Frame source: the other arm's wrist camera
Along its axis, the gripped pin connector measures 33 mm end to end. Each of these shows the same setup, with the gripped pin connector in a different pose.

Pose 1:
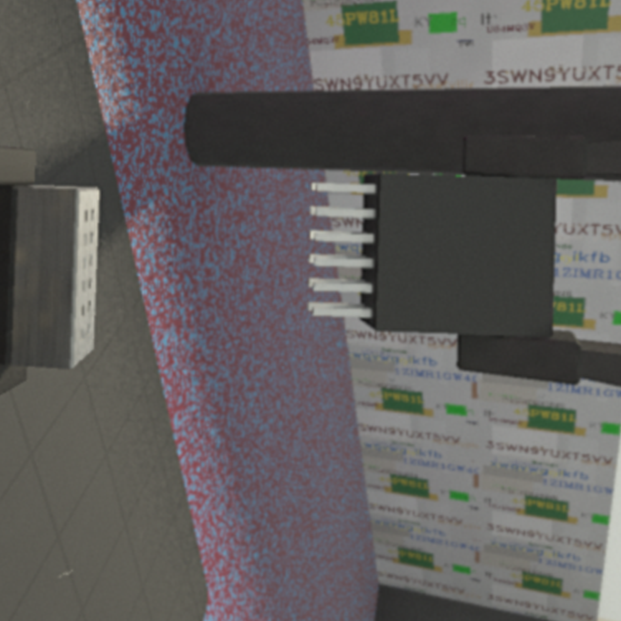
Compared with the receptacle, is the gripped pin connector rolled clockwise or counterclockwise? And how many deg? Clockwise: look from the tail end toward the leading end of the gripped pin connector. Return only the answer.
0 deg

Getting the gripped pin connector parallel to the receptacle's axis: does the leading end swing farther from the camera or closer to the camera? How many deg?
9 deg farther

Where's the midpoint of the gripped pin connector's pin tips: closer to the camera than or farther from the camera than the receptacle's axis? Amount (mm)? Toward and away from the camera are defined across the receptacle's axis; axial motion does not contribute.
1 mm closer

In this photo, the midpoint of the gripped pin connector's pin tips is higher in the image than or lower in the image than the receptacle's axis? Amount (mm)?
5 mm higher

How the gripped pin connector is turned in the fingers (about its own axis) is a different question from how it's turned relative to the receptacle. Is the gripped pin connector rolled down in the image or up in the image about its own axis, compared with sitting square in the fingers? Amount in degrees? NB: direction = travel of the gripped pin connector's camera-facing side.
0 deg
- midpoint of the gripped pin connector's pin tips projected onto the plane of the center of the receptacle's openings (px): (87, 237)

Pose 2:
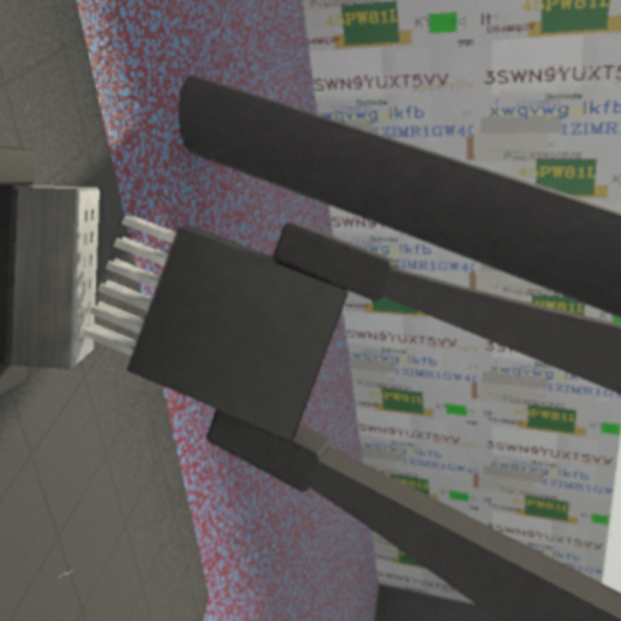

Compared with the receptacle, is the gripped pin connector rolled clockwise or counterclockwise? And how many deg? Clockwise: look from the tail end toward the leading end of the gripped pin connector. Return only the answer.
0 deg

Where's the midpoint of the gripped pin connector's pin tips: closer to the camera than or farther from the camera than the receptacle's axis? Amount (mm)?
0 mm

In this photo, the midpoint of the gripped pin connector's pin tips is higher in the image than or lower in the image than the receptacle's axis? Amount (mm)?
0 mm

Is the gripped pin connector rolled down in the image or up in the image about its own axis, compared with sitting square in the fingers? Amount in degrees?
0 deg
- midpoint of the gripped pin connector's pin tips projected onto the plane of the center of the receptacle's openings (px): (86, 273)

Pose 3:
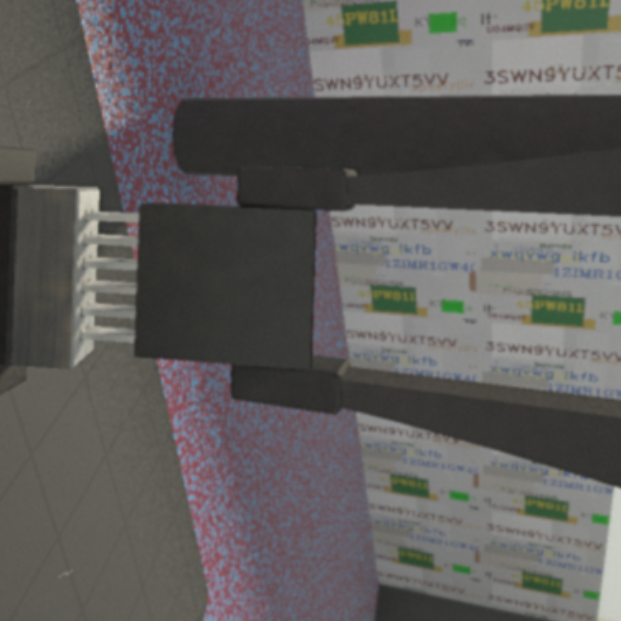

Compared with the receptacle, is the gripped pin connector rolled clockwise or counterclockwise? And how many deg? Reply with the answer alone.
0 deg

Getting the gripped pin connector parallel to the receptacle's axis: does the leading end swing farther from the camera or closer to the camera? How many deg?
0 deg

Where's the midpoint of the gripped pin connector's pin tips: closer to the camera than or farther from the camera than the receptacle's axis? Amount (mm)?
0 mm

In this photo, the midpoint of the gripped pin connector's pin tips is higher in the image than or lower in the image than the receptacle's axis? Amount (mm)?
0 mm

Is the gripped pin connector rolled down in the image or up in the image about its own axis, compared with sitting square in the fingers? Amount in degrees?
0 deg
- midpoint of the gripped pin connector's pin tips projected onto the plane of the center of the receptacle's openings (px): (87, 273)

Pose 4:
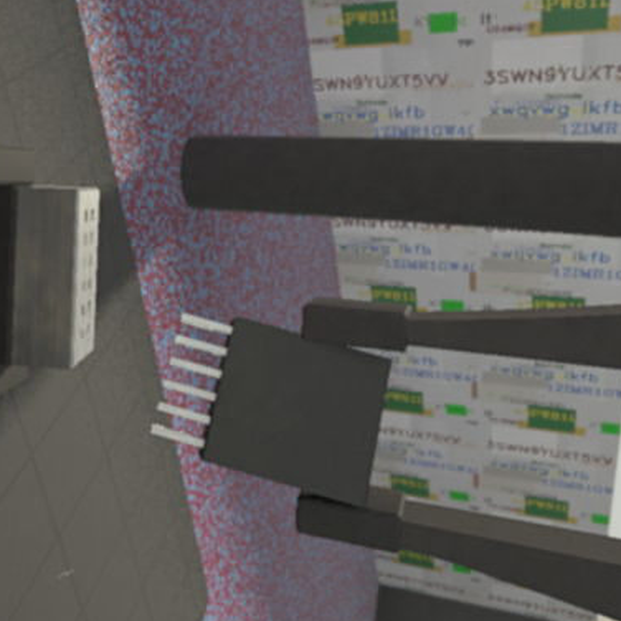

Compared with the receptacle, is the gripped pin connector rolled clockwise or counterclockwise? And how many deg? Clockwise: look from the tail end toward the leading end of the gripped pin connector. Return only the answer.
17 deg clockwise

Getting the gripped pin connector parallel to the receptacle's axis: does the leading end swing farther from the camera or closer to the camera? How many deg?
9 deg farther

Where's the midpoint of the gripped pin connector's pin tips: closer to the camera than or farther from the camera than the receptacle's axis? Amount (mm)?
11 mm farther

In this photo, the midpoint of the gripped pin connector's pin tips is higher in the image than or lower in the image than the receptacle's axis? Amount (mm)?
14 mm lower

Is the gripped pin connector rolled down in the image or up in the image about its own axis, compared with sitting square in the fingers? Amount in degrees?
16 deg up
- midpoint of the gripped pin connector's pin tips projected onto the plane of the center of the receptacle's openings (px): (96, 366)

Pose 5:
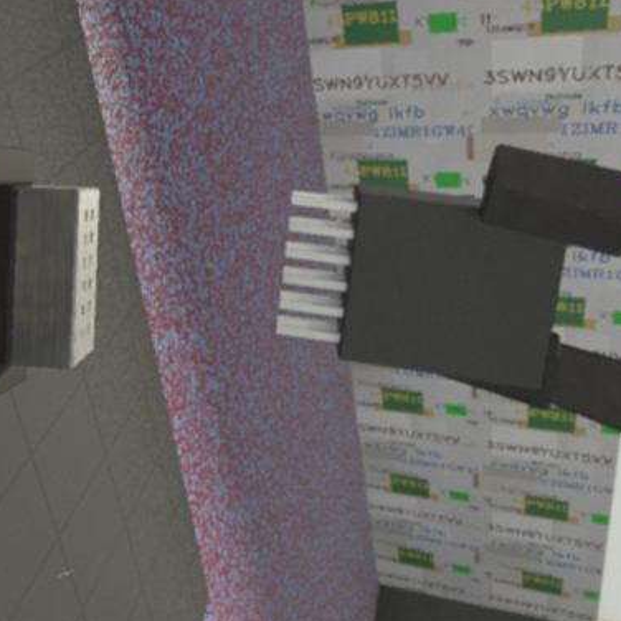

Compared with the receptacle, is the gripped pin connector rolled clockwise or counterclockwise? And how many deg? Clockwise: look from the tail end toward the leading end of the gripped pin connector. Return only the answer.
8 deg counterclockwise

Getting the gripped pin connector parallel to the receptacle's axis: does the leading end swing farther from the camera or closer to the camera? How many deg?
1 deg farther

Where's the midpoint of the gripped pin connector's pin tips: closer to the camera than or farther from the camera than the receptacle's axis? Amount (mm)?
9 mm closer

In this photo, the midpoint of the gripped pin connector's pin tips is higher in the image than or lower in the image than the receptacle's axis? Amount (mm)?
3 mm higher

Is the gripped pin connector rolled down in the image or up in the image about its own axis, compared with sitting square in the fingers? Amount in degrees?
28 deg up
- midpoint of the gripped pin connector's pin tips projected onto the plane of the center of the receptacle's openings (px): (72, 250)
